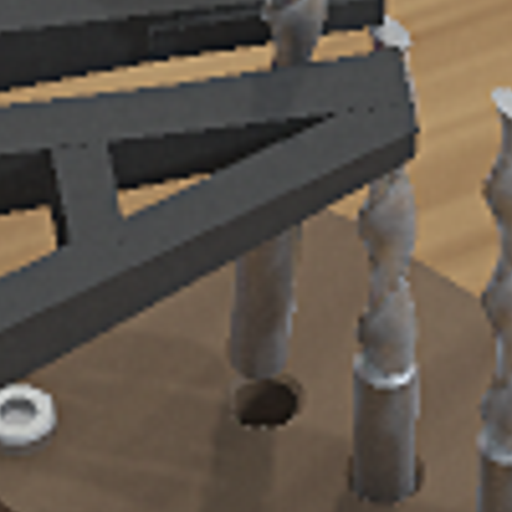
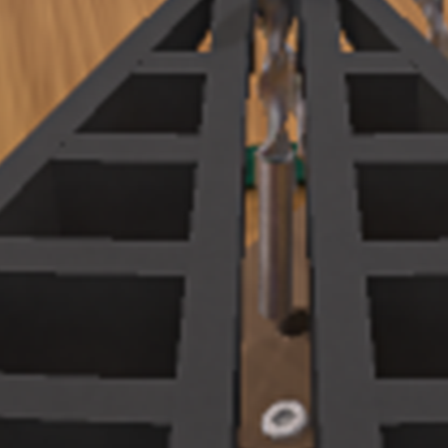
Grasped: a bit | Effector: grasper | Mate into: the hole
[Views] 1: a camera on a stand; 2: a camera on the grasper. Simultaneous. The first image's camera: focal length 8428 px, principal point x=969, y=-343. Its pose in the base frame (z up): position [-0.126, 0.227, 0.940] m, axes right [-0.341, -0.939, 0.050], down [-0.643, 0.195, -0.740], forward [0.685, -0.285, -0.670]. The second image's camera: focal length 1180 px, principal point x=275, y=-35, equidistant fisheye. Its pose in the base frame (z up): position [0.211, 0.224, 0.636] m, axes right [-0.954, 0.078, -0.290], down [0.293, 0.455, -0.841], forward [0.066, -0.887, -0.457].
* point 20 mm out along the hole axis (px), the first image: x=262, y=181
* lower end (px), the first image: x=257, y=355
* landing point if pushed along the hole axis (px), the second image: x=281, y=324
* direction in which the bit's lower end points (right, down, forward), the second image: [0.00, 0.87, 0.48]
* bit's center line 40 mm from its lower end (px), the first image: x=287, y=59
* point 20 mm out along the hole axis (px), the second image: x=242, y=197

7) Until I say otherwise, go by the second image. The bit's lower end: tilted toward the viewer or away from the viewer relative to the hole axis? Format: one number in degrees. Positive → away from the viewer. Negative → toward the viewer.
5

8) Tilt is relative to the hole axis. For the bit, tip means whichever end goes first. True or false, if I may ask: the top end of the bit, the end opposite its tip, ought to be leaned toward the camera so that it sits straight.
False
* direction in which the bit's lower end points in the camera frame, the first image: [-0.12, 0.52, 0.85]

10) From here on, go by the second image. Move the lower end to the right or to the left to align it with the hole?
right
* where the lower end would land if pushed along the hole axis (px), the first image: x=258, y=381
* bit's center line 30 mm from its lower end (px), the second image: x=275, y=102

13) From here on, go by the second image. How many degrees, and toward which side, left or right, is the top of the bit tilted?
16 degrees, right
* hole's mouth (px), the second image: x=294, y=321
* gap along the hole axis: 2.4 mm
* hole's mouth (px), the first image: x=264, y=398
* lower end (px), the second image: x=275, y=310

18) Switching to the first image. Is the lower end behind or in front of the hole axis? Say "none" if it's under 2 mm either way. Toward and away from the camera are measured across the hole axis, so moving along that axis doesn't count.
none
